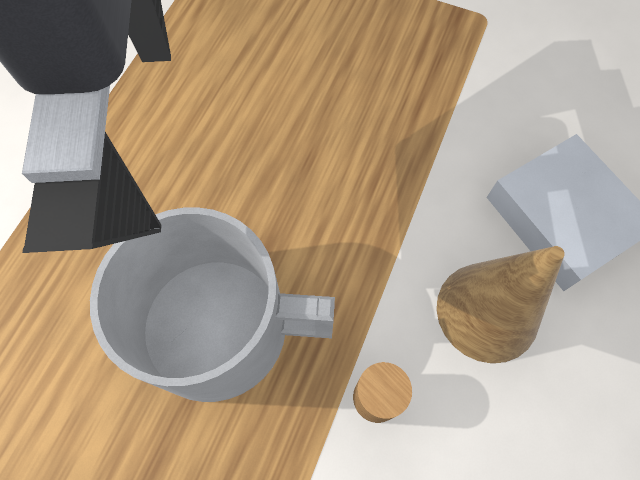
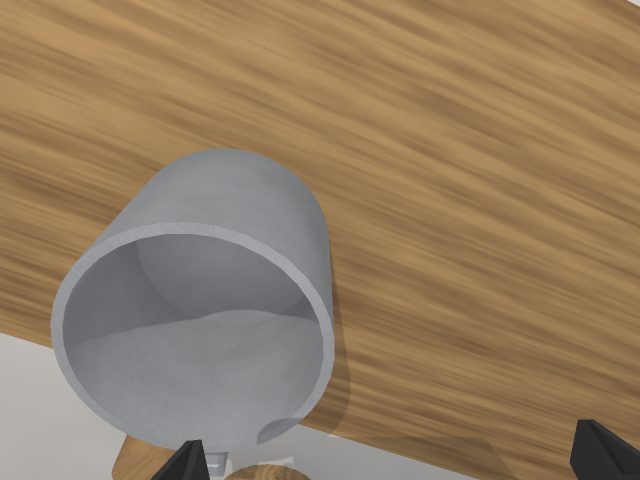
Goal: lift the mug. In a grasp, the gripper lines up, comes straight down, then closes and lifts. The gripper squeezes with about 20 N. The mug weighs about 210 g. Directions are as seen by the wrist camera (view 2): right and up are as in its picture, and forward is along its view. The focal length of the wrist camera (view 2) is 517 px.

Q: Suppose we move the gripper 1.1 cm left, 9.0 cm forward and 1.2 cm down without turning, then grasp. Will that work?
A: No
